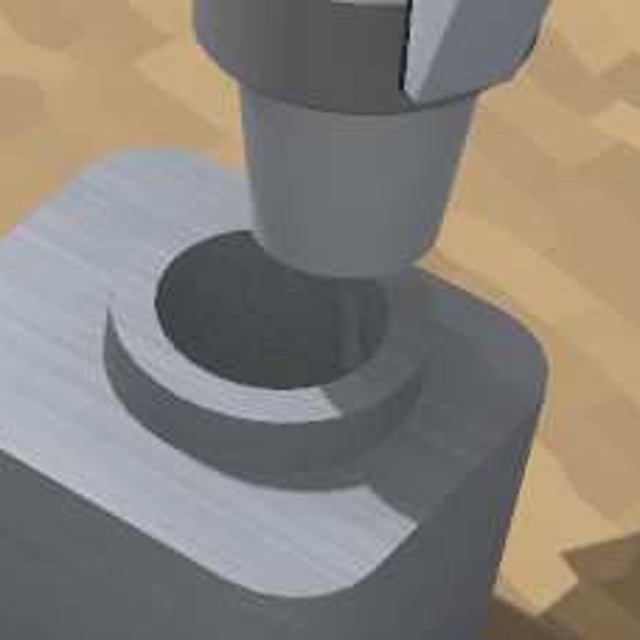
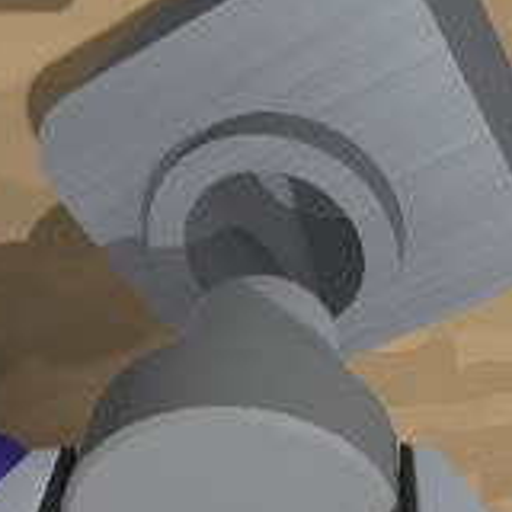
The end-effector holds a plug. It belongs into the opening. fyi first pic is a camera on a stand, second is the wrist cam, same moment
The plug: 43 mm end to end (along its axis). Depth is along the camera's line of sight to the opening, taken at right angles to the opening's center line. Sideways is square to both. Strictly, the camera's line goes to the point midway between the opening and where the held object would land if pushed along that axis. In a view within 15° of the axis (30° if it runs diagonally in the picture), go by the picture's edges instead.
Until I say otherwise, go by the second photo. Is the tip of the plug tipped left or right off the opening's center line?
left
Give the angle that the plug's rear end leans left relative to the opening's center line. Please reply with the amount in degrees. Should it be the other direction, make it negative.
-7
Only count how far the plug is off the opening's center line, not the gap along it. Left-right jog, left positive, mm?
3.1 mm
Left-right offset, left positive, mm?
-3.1 mm
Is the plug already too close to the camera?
No
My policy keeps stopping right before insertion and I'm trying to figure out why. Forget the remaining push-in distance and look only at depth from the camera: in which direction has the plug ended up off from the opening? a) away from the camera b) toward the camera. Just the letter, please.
a
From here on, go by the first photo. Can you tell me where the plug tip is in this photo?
(344, 223)
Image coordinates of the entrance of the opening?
(271, 307)
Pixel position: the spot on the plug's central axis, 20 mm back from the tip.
(358, 79)
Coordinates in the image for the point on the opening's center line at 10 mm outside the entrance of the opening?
(282, 246)
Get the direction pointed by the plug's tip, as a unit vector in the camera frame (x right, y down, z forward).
[0.06, 0.72, 0.69]
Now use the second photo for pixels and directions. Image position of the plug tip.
(263, 338)
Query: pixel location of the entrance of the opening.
(274, 256)
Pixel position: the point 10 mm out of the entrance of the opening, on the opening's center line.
(260, 289)
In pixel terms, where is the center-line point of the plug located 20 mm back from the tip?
(252, 420)
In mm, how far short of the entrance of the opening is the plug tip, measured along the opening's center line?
11.2 mm
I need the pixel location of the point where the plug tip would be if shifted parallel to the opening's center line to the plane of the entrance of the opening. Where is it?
(278, 300)
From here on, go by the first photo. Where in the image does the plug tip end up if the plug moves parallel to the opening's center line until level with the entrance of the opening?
(331, 292)
